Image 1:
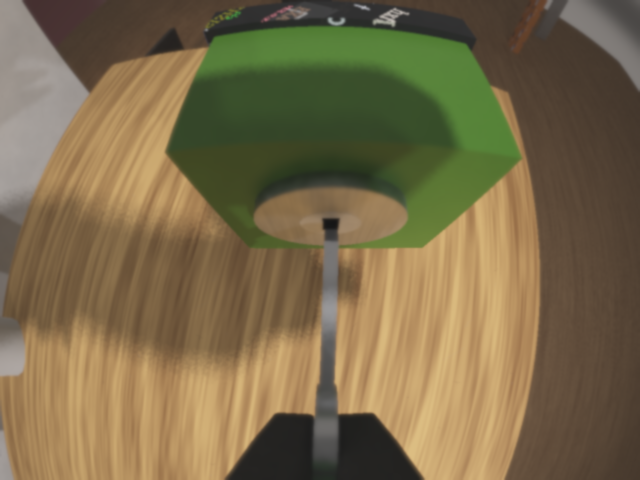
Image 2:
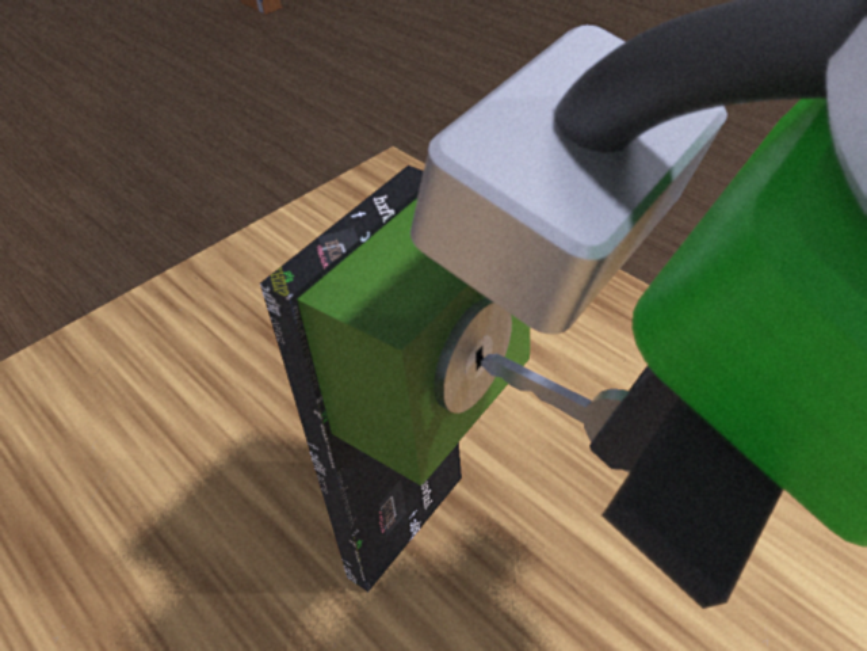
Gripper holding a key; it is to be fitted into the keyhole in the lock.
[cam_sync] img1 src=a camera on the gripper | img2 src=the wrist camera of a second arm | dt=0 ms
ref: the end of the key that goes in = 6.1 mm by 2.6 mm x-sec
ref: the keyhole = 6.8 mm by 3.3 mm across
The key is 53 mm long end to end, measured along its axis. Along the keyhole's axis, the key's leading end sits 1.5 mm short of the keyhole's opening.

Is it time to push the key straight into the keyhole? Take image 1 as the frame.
Yes. It's lined up and straight, so guide it straight in.
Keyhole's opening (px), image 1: [330, 224]
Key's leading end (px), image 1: [331, 231]
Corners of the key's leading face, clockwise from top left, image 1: [324, 229], [338, 229], [337, 232], [324, 232]
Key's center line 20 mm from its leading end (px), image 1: [328, 336]
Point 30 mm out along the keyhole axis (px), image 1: [331, 381]
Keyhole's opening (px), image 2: [479, 358]
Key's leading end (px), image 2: [484, 360]
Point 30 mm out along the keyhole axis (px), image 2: [586, 408]
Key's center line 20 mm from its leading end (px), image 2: [553, 394]
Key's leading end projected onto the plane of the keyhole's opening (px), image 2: [479, 357]
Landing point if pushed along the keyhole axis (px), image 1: [331, 223]
